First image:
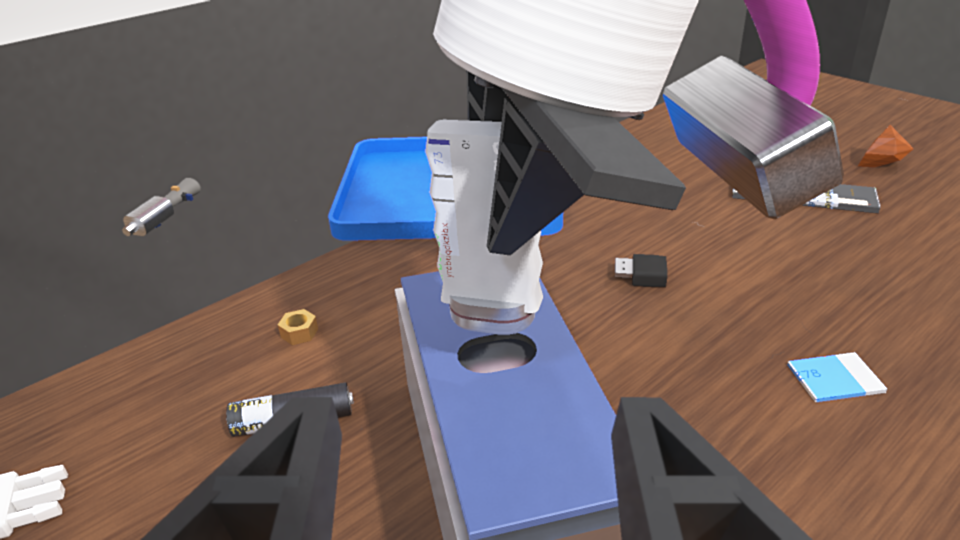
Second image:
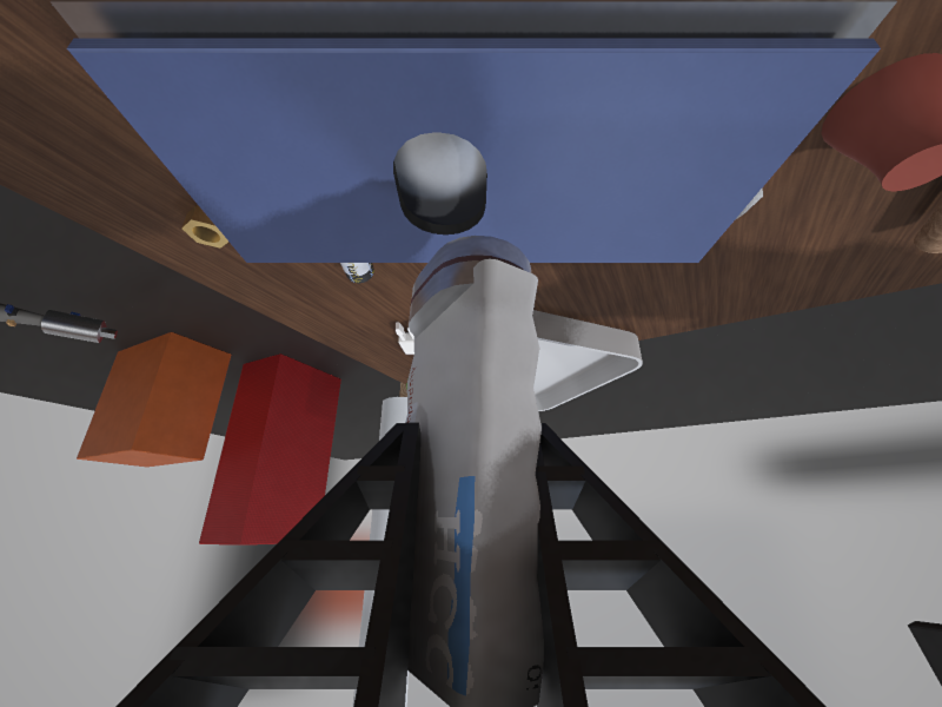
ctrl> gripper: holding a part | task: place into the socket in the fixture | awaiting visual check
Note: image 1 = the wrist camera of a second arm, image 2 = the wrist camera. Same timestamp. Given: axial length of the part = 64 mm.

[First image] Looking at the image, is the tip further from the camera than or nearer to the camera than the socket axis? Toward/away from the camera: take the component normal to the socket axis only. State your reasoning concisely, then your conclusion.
The first image: tip at (492, 316), socket at (497, 351)
The second image: tip at (469, 277), socket at (441, 191)
Let g be the gap along the axis, d the offset away from the first image's camera, and s the offset to the right in the first image
s ≈ -1.0 mm
In the first image it looks 11.4 mm out along the axis: 0.76 g + 0.65 d = 11.4
In the second image it looks 6.2 mm across the axis (right is positive): -0.99 d + 0.13 s = 6.2
Solving: g = 20.5 mm, d = -6.4 mm
=> nearer

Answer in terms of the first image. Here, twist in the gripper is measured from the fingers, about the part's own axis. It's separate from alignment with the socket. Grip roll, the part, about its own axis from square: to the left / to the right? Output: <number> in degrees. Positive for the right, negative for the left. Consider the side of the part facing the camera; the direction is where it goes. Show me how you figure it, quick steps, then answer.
Across its tip, its midline runs from (454, 311) to (532, 321)
Square in the fingers, that would run from (453, 323) to (531, 309)
So it's rolled about 30° to the left
=> -30

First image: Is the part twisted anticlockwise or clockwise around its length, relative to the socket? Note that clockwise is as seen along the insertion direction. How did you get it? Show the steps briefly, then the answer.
Across its tip, its midline runs from (454, 311) to (532, 321)
Matched to the socket, that would run from (453, 323) to (531, 309)
So it's rolled about 30° clockwise
=> clockwise

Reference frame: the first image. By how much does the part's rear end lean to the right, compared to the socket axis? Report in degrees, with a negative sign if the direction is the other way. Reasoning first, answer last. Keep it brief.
Tip at (492, 316)
50 mm back along its center line: (484, 173)
If it were straight, that would be at (486, 176)
The difference has a component of 2.4 px to the left
At about 3.5 px/mm, that's 2.4 / 3.5 = 0.7 mm
Its rear end leans asin(0.7 / 50) = 1° that way, so its tip points to the right
=> -1

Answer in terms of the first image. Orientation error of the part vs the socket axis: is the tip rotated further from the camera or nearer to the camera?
nearer

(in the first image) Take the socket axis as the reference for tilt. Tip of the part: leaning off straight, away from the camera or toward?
Toward
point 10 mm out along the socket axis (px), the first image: (496, 329)
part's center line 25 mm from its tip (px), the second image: (463, 397)
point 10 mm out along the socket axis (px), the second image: (440, 227)
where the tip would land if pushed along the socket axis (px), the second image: (469, 199)
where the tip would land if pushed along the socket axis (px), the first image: (494, 364)

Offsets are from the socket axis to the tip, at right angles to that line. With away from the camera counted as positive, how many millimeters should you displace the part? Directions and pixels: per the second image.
-2.1 mm

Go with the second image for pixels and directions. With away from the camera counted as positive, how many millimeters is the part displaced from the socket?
2.1 mm

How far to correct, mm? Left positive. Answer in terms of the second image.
6.1 mm
